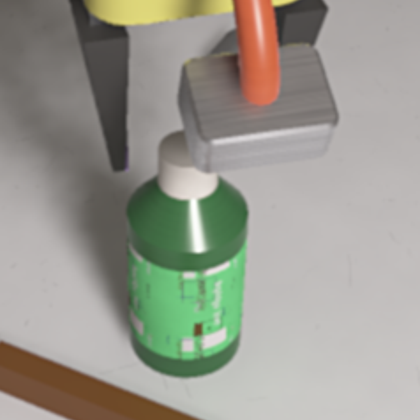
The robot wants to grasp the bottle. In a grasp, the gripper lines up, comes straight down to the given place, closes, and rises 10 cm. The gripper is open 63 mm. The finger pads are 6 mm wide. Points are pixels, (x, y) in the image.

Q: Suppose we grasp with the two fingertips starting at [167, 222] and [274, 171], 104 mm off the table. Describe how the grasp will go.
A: It slips out as the fingers close.
